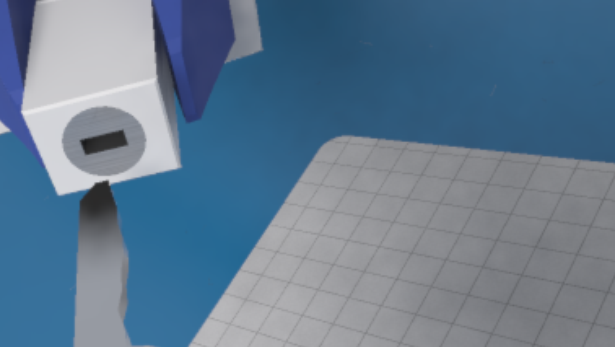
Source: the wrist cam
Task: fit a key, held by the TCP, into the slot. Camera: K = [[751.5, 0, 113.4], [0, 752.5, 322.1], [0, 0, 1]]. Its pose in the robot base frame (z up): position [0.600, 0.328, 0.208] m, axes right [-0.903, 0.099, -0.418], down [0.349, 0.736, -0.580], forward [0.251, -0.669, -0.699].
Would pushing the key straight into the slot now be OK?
Yes. It's lined up and straight, so guide it straight in.

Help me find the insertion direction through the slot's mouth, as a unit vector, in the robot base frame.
[-0.10, -0.99, -0.01]

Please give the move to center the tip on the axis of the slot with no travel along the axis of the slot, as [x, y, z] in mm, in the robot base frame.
[0.1, 0.0, 0.0]

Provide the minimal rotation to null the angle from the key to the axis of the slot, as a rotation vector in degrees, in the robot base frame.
[0, 0, 0]

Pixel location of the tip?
[104, 188]

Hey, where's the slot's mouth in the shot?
[104, 142]

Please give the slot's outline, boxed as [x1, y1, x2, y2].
[79, 129, 128, 155]

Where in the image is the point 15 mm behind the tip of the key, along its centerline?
[104, 267]

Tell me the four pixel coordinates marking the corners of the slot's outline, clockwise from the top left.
[79, 139], [123, 129], [128, 145], [85, 155]

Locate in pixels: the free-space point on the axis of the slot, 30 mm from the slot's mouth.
[102, 296]

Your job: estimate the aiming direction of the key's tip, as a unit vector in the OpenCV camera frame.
[0.00, -0.76, 0.65]

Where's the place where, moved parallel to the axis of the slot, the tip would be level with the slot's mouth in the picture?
[104, 142]

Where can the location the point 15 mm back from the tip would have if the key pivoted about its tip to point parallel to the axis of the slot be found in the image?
[103, 267]

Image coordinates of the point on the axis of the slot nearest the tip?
[103, 188]
